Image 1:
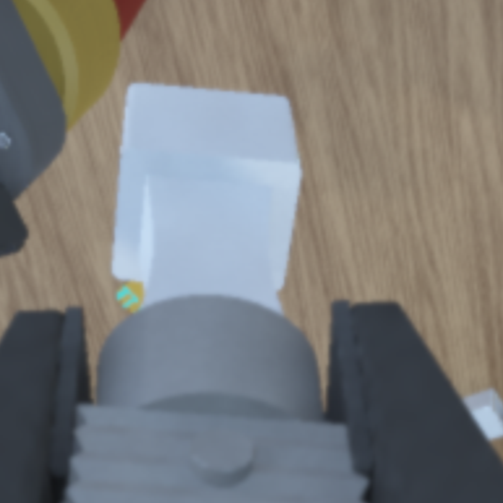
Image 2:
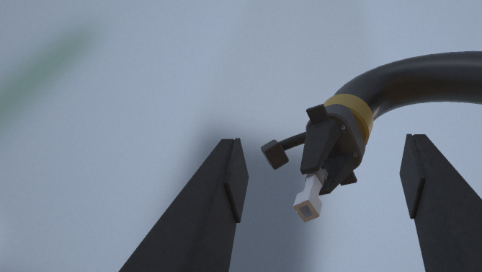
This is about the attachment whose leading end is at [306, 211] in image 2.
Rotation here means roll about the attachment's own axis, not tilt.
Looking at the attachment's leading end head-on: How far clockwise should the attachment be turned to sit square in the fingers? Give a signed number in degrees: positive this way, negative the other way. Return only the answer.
7
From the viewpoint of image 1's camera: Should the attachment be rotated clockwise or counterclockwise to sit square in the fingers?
counterclockwise
